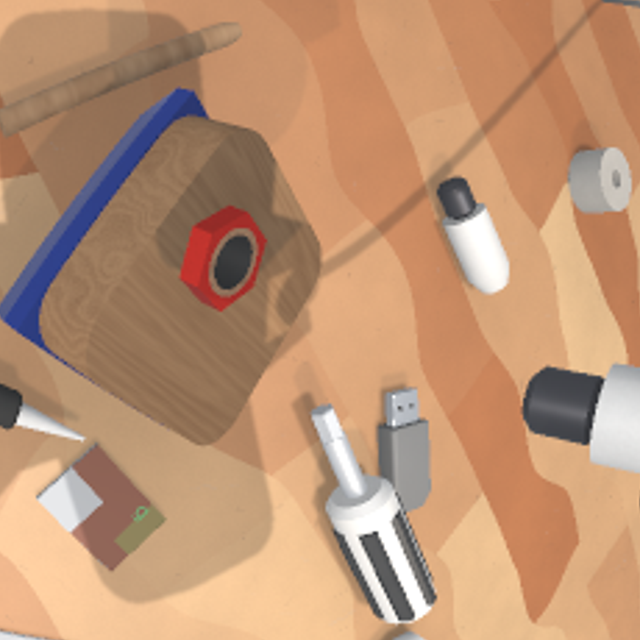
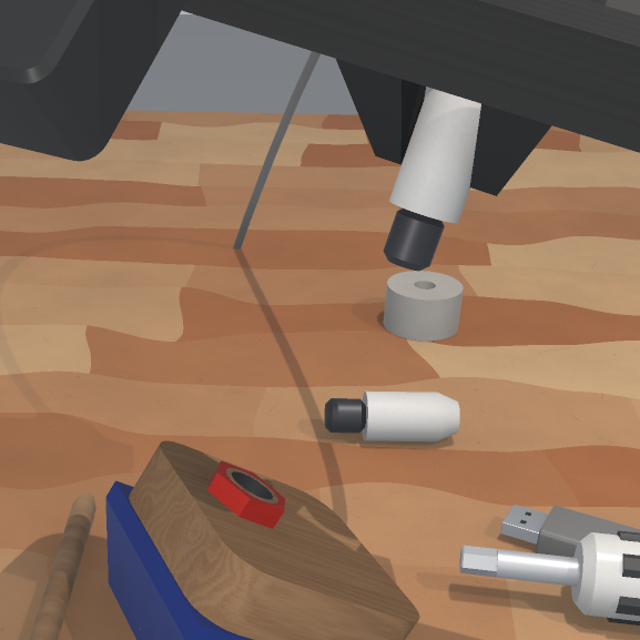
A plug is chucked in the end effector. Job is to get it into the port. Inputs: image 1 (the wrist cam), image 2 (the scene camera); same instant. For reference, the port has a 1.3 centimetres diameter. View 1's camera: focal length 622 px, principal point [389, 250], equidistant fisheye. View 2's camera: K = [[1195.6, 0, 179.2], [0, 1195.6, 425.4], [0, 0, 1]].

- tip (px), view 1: [531, 397]
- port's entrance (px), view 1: [233, 262]
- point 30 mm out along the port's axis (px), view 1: [346, 307]
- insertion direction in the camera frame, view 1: [-0.87, -0.30, 0.40]
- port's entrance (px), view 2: [252, 485]
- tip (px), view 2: [404, 265]
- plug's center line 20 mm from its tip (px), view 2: [431, 188]
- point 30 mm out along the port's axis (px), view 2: [310, 392]
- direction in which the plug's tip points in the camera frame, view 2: [-0.28, 0.91, 0.31]
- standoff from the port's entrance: 70.6 mm
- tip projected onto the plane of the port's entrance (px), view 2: [260, 492]
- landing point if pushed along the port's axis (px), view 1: [229, 275]

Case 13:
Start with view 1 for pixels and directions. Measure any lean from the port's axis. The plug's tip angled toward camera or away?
away

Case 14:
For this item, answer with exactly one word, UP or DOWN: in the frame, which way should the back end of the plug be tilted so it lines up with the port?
DOWN

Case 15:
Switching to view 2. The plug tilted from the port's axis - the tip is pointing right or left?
right

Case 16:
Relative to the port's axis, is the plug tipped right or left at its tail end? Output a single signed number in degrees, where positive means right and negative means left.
-13

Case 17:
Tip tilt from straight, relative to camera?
4° away from the camera.

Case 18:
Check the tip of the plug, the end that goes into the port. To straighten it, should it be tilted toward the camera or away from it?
Toward the camera
